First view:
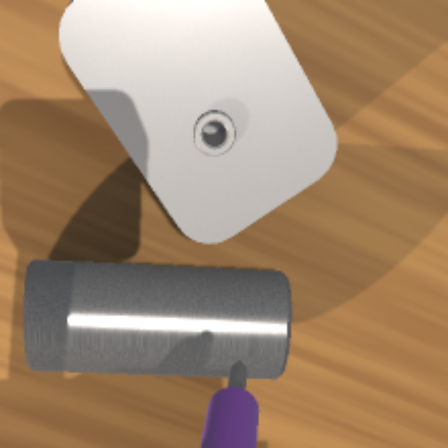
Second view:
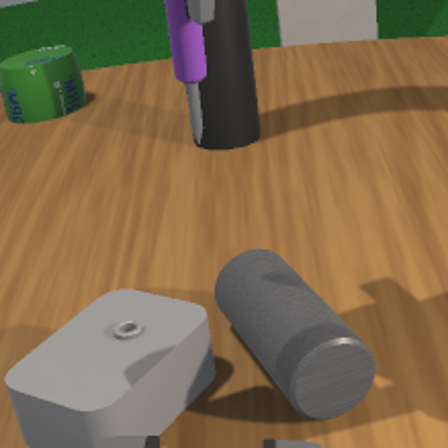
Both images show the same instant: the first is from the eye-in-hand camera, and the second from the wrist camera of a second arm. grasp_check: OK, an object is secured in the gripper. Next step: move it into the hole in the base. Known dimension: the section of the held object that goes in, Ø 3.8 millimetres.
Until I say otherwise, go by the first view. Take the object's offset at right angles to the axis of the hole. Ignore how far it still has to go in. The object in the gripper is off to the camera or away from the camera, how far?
Away from the camera, 34.5 mm.
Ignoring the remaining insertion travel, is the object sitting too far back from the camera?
Yes.
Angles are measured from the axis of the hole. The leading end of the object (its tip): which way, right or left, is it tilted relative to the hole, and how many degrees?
Right, 7.7°
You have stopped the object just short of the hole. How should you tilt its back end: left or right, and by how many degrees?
Right, 7.7°
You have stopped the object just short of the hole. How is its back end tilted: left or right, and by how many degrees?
Left, 7.7°
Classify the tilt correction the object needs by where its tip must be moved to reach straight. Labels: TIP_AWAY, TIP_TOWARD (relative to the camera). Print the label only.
TIP_TOWARD
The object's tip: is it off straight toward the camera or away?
Away, by 4.2°.
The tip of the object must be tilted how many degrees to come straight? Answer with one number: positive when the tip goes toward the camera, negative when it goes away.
+4.2°
